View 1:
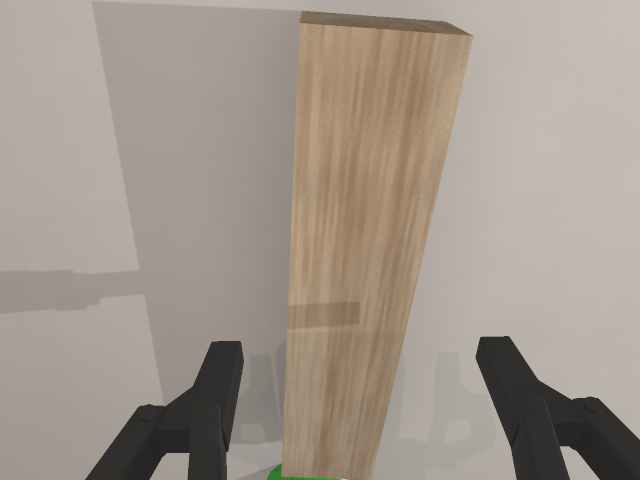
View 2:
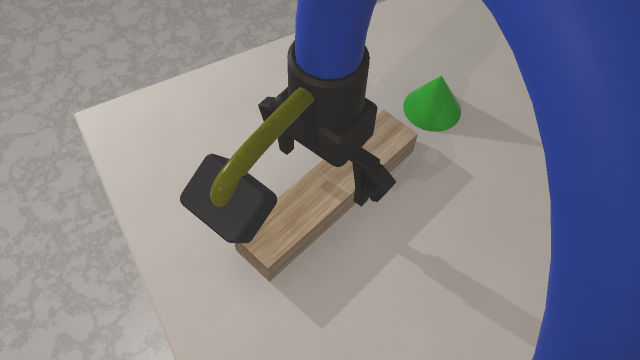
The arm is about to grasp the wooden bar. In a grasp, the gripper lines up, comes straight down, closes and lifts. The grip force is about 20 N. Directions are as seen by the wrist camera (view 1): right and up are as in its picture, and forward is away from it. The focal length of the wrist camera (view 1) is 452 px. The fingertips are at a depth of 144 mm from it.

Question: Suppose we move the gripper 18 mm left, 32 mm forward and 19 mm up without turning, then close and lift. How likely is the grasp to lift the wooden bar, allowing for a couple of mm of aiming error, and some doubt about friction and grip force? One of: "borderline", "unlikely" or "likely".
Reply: borderline
